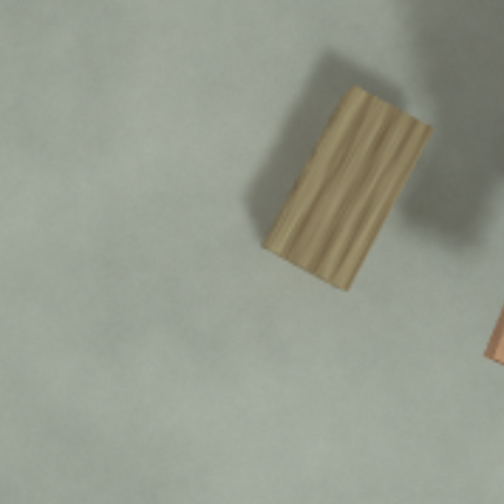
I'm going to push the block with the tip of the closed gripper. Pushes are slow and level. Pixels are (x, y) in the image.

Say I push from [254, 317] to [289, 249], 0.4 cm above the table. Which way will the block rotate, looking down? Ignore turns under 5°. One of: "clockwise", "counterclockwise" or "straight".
straight
